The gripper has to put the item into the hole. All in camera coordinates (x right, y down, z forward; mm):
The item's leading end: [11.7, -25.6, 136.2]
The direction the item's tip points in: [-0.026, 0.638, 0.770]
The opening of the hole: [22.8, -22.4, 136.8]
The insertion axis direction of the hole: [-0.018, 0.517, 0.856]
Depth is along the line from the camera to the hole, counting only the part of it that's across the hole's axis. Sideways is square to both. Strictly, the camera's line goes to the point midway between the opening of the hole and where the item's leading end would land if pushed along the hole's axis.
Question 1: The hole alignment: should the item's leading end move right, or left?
right
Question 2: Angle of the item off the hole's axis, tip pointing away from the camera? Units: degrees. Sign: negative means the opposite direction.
-8
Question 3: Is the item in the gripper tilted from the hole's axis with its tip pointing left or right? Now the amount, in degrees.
1° right
